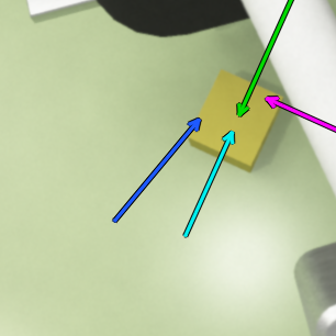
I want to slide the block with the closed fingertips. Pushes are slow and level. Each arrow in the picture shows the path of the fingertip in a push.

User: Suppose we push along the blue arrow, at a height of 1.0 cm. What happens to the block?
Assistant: It slides, and turns clockwise by about 20° (seen from above).
